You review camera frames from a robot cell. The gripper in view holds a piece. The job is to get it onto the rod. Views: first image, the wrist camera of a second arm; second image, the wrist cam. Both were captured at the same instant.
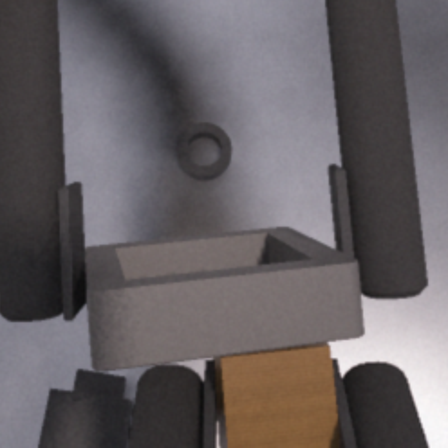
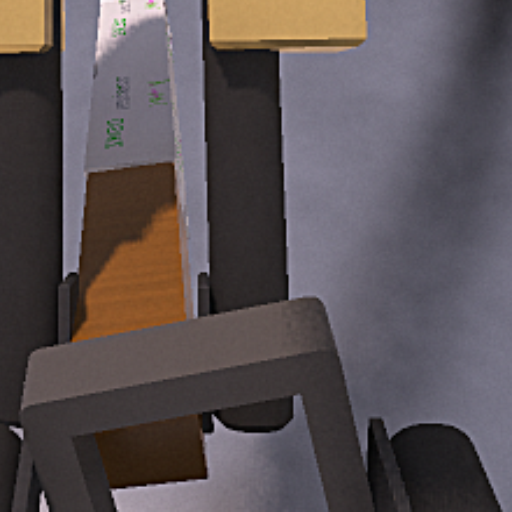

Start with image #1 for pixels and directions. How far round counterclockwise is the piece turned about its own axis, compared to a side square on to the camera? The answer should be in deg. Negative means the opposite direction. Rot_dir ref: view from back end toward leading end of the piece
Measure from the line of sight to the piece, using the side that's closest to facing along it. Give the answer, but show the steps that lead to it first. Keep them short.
Across its leading end, its midline runs from [88, 334] to [325, 305]
Square to the camera, that would run from [90, 328] to [329, 310]
So it's rolled about 9° counterclockwise
=> 9
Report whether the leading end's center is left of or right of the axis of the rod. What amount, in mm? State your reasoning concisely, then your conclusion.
Leading end at [210, 319], rod at [266, 336]
Gap along the axis ≈ 3.5 mm
Pushed straight on, it lands at [212, 343]
Its miss has a component of 55.0 px left
Scale that way ≈ 6.55 px/mm
Offset = 55.0 / 6.55 = 8.4 mm
=> left, 8.4 mm
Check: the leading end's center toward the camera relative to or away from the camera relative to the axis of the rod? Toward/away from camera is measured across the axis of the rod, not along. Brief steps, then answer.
Image #1: leading end at [210, 319], rod at [266, 336]
Image #2: leading end at [205, 445], rod at [138, 435]
Let g be the gap along the axis, d the offset away from image #1's camera, and s the offset to the right in image #1
s ≈ -8.4 mm
In image #1 it looks 2.9 mm out along the axis: 0.96 g + 0.27 d + 0.01 s = 2.9
In image #2 it looks 1.0 mm out along the axis: 0.67 g + 0.74 d + 0.03 s = 1.0
Solving: g = 3.5 mm, d = -1.5 mm
=> toward
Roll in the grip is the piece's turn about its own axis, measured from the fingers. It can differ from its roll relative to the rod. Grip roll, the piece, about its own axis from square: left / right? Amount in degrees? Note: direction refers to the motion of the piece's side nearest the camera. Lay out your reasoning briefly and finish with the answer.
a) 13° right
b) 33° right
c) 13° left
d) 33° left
Across its leading end, its midline runs from [88, 334] to [325, 305]
Square in the fingers, that would run from [91, 326] to [330, 312]
So it's rolled about 13° right
=> a
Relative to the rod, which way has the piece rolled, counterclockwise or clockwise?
counterclockwise
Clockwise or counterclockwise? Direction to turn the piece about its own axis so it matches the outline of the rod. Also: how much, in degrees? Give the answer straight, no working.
clockwise, 5°
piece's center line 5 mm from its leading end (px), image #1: [207, 285]
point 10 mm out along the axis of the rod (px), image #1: [260, 269]
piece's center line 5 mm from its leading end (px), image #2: [207, 476]
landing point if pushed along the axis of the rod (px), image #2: [203, 424]
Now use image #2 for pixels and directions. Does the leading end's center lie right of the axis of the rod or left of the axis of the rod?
right
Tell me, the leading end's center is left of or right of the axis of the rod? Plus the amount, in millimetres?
right, 8.4 mm
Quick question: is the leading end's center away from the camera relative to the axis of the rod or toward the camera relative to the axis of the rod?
toward
